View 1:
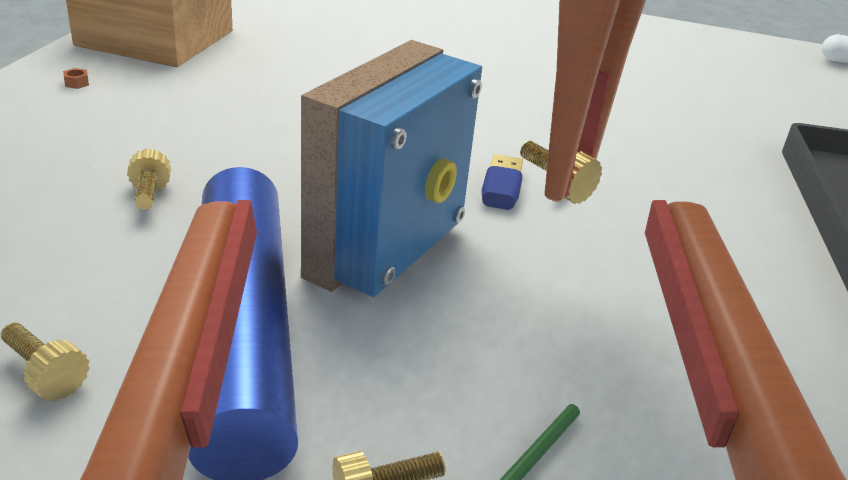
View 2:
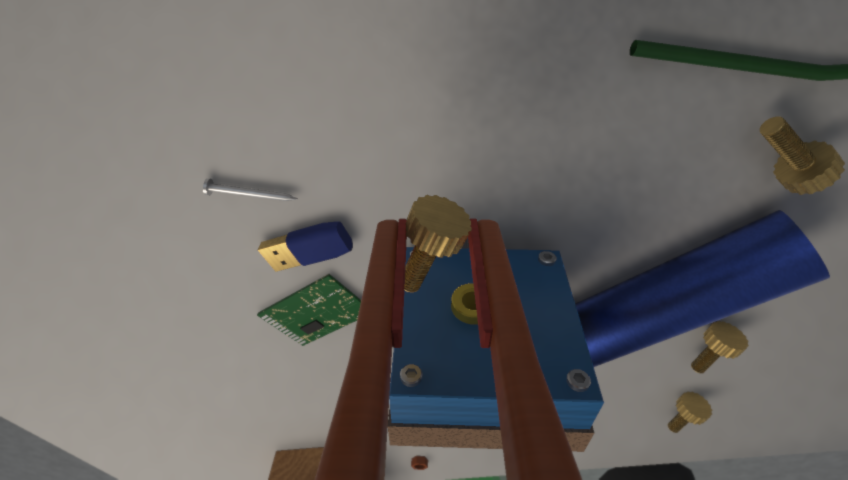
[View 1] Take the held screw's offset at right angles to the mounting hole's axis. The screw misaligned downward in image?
No
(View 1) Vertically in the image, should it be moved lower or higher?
Lower
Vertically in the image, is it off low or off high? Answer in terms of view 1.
High
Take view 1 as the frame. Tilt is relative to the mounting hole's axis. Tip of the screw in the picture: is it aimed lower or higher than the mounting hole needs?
higher
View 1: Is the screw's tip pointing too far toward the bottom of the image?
No
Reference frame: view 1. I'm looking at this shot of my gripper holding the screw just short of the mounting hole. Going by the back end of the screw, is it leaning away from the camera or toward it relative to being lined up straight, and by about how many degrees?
Toward the camera, 17°
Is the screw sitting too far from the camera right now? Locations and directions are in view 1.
Yes
